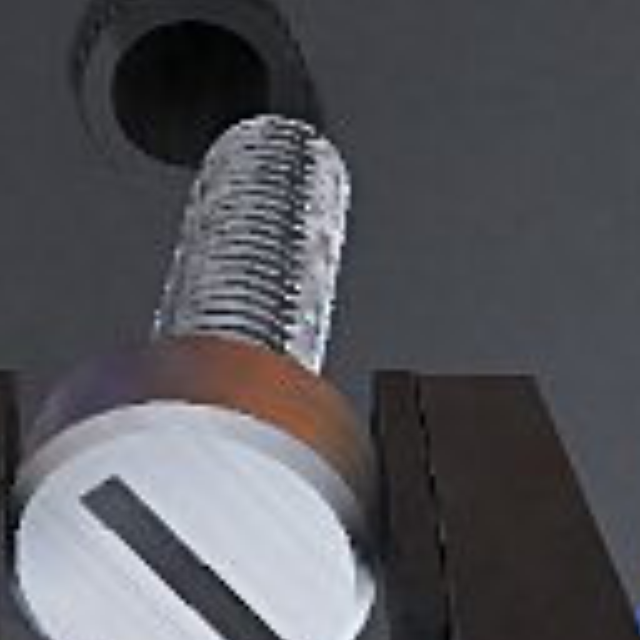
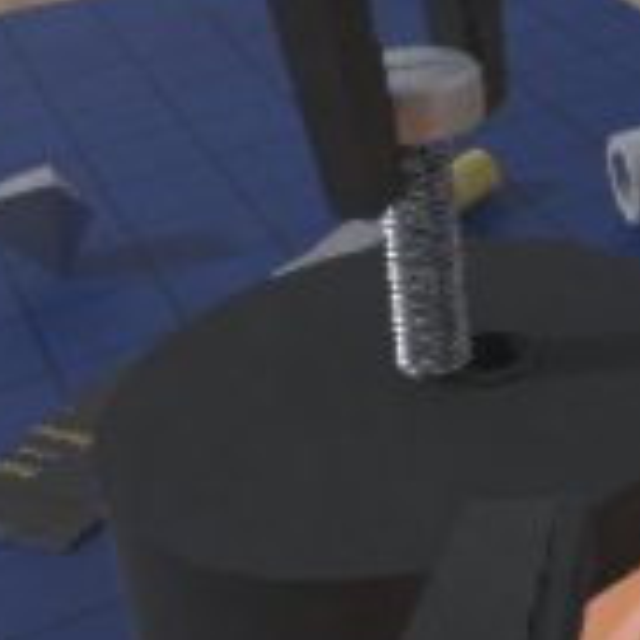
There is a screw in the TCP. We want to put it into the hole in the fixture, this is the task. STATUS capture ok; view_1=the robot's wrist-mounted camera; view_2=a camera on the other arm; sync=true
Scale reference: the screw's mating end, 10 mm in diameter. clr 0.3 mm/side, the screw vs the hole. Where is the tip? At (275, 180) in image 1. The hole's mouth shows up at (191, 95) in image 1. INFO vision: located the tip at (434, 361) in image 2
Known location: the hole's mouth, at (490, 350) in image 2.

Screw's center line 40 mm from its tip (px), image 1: (193, 533)
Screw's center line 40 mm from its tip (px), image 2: (410, 90)
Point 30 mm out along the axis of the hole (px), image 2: (464, 159)
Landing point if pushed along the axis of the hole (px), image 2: (435, 365)
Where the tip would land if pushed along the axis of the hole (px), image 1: (275, 176)

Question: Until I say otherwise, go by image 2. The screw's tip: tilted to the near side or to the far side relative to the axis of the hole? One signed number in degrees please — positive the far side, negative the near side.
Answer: -4.4

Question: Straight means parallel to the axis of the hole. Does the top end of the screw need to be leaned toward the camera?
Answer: Yes

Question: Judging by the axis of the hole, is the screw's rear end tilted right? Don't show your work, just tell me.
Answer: Yes

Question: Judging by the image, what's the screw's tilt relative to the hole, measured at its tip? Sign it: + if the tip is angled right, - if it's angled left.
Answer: -3.0°

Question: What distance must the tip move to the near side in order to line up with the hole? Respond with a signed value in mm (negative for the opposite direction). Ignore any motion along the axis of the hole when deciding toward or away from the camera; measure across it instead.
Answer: -1.3

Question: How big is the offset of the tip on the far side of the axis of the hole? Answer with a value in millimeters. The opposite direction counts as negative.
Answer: -1.3

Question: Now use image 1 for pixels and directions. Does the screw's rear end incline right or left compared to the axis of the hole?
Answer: Left

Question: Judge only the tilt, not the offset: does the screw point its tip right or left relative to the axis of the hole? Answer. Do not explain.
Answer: Right
